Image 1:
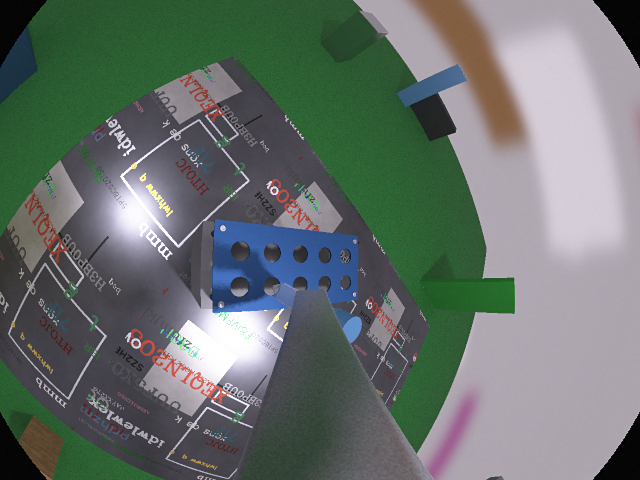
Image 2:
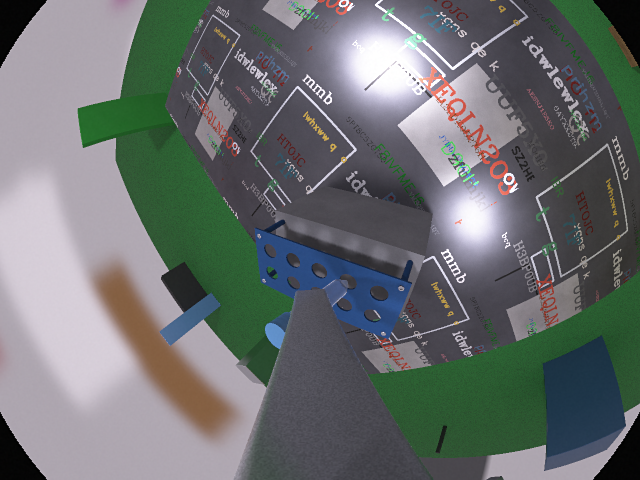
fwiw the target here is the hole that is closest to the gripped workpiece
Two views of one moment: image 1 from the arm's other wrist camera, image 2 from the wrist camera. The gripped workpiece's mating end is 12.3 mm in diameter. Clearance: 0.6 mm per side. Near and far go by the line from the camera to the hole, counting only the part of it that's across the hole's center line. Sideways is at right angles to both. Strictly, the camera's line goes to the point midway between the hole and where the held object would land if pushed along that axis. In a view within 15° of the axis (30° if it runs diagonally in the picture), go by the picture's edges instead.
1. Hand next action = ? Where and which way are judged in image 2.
Swing the gripped workpiece's back end 8° right and 10° to the far side, pivoting on its tip. Move the gripped workpiece 1.2 mm right. Then slide it straight in.
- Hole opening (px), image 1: (272, 286)
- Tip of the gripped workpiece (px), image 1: (274, 287)
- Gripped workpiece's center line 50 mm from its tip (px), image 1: (320, 314)
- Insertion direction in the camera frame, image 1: [-0.60, 0.08, 0.79]
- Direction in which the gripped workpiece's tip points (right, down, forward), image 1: [-0.64, -0.13, 0.75]
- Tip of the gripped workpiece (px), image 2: (345, 282)
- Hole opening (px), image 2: (348, 282)
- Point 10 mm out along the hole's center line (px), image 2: (342, 290)
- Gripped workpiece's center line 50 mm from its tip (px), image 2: (304, 315)
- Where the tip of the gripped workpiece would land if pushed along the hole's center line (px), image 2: (346, 280)
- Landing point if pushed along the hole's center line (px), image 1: (273, 287)
